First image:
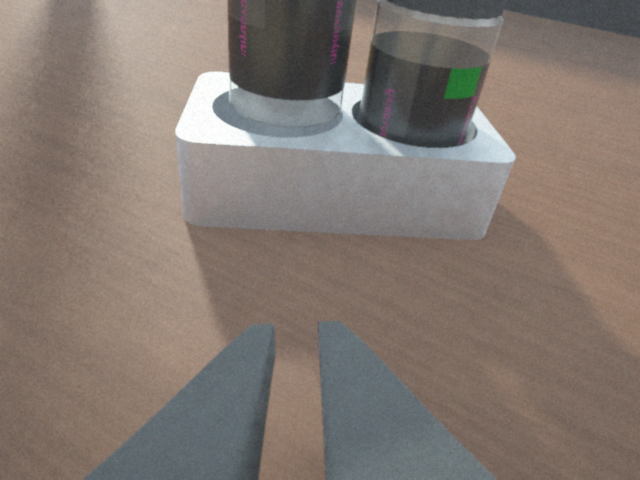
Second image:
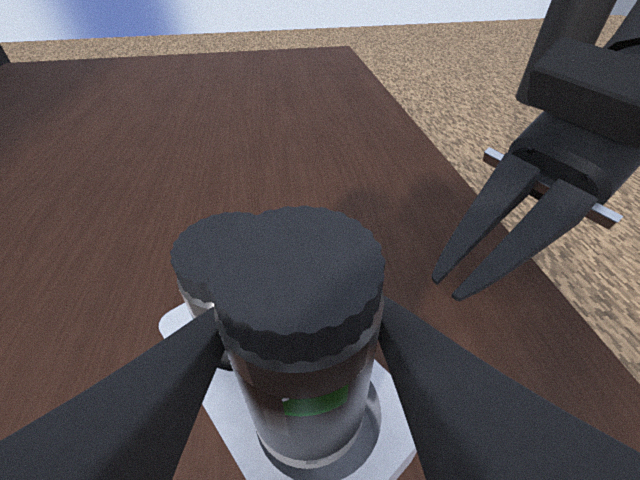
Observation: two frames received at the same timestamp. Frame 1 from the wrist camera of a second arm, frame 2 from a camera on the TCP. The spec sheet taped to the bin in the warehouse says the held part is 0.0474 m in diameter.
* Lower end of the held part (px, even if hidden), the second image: x=309, y=406
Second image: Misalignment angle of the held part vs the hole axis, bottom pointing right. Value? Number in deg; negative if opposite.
0
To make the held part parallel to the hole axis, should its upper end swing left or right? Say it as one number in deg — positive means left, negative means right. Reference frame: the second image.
0
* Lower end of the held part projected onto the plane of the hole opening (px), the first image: x=285, y=106
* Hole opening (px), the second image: x=318, y=408
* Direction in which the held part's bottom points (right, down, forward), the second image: [0.01, 0.74, 0.67]
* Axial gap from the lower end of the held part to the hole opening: 0.1 mm
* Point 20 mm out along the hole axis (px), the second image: x=317, y=388
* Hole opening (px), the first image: x=278, y=108
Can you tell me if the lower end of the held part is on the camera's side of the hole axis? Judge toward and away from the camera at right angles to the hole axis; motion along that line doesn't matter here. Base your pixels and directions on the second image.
No
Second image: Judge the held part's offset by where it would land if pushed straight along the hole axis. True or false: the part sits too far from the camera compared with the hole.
True
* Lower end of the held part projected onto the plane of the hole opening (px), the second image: x=309, y=406
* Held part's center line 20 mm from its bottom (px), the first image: x=288, y=58
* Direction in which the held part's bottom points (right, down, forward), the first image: [-0.10, 0.79, 0.61]
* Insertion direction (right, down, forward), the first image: [-0.10, 0.79, 0.61]
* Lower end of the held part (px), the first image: x=285, y=106
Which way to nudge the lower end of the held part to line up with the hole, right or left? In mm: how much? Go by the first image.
3.2 mm left
